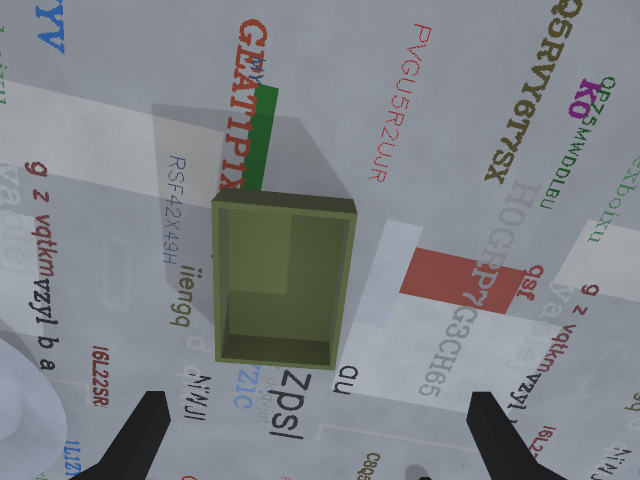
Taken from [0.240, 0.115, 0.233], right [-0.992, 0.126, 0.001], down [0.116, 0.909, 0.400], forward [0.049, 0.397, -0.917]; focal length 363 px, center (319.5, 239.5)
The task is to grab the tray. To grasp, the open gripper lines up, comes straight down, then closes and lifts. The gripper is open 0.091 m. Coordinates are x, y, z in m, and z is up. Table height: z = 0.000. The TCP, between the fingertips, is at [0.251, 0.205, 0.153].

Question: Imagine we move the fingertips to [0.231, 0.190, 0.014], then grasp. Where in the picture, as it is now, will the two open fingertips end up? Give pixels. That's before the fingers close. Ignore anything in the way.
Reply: [276, 206] and [419, 207]

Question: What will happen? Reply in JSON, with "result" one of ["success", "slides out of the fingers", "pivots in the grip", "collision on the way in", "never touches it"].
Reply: {"result": "collision on the way in"}

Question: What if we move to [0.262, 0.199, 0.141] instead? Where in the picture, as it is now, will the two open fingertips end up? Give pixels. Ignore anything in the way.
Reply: [144, 367] and [422, 367]

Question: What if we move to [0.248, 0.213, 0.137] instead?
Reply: [201, 387] and [461, 387]
